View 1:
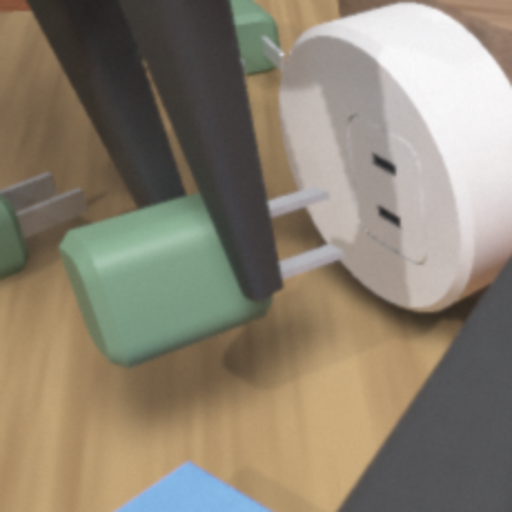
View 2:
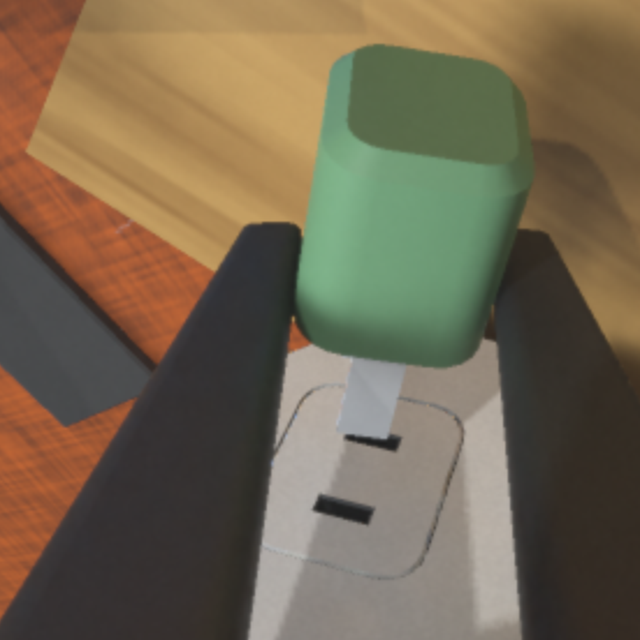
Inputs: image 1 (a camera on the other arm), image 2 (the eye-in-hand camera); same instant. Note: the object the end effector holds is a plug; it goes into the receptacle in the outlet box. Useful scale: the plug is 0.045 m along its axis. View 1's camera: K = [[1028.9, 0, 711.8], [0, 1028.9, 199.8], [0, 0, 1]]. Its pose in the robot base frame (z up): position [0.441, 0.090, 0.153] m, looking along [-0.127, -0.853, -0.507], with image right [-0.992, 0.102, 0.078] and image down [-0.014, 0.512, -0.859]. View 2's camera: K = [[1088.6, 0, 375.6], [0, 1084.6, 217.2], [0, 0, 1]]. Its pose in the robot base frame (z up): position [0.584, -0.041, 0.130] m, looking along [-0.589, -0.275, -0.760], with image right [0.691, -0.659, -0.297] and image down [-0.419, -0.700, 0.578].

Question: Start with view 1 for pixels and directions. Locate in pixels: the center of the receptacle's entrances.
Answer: (386, 191)

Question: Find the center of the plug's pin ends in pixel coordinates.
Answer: (331, 221)

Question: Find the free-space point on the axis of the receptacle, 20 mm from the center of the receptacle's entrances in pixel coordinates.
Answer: (302, 226)

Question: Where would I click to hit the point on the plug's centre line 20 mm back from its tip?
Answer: (231, 255)

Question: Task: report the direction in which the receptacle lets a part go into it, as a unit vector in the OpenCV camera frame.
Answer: [0.61, -0.36, 0.70]

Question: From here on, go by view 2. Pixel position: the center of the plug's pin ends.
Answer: (363, 394)

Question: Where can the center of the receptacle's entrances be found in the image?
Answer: (358, 472)

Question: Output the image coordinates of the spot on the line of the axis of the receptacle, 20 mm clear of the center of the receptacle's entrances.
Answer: (357, 367)

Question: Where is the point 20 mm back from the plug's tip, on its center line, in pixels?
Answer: (390, 281)

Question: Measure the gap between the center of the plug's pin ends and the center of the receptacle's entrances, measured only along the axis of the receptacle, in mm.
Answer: 13.5

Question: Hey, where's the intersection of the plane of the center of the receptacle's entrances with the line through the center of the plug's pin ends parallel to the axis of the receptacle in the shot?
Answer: (364, 463)

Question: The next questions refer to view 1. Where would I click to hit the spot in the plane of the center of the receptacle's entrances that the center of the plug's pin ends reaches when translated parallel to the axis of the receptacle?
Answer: (386, 197)

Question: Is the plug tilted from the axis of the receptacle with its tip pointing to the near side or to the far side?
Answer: near side

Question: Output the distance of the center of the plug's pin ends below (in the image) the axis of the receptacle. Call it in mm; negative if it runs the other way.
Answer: +1.3

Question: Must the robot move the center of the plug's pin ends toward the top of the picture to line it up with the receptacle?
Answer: yes

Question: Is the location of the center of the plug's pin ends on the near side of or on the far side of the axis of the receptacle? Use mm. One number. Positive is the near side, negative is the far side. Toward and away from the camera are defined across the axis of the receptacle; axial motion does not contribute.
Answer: -1.2

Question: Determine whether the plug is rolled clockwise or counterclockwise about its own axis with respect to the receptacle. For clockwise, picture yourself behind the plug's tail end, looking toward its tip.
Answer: counterclockwise

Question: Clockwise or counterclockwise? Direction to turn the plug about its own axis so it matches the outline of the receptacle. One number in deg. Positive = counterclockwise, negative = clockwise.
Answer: -16

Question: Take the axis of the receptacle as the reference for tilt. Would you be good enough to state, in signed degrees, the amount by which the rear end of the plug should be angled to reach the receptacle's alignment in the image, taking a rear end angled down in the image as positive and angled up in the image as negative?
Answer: +5°

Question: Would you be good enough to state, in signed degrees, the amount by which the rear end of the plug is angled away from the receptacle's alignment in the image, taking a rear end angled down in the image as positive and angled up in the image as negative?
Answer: -5°
